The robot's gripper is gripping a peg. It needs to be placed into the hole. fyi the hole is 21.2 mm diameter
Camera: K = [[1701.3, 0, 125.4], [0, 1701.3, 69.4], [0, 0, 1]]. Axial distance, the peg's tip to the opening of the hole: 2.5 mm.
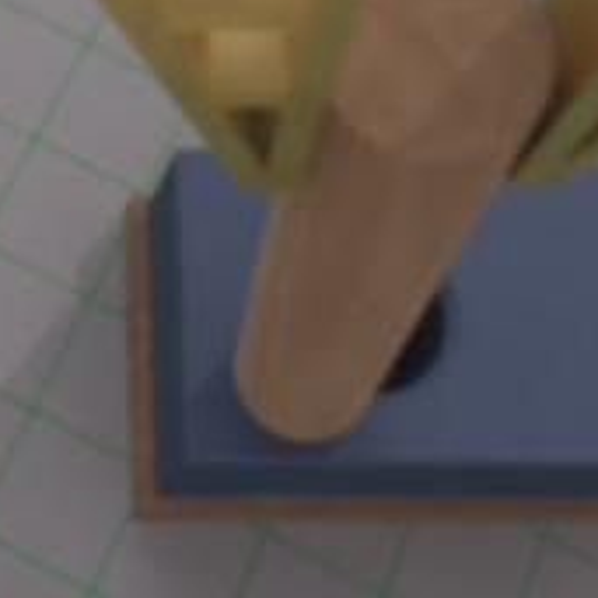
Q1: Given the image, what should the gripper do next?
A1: Tilt the peg's back end 9° right, pivoting on its tip. Move the peg 10.1 mm right and 8.8 mm up in the image. Then push it straight in.
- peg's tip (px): (304, 370)
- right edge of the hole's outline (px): (449, 315)
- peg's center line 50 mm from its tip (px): (353, 248)
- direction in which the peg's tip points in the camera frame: [0.00, 0.40, 0.92]
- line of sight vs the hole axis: 24°
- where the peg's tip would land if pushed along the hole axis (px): (299, 375)
